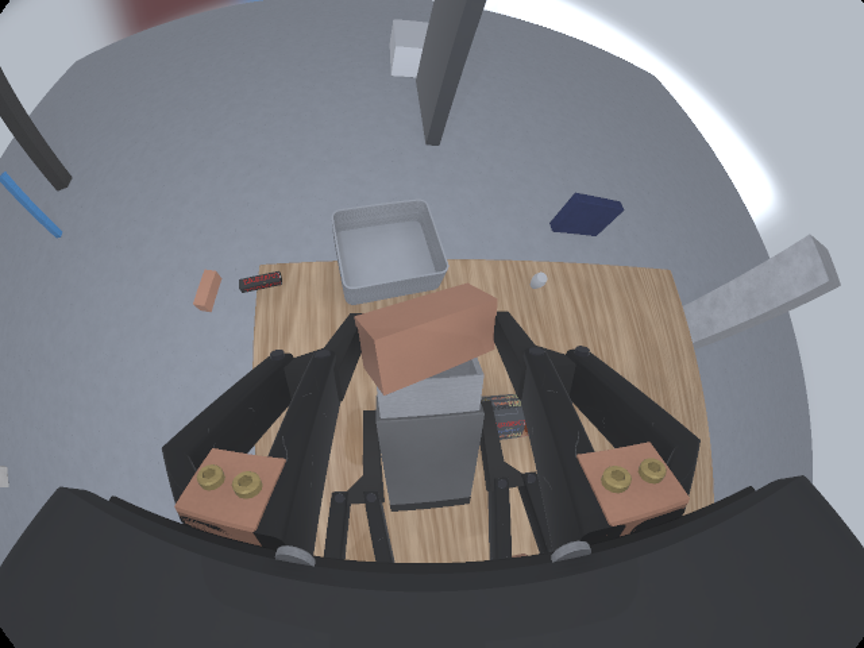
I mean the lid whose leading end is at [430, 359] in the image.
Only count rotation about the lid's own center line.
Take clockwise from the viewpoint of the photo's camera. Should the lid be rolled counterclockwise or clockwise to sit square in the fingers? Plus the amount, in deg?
31° clockwise
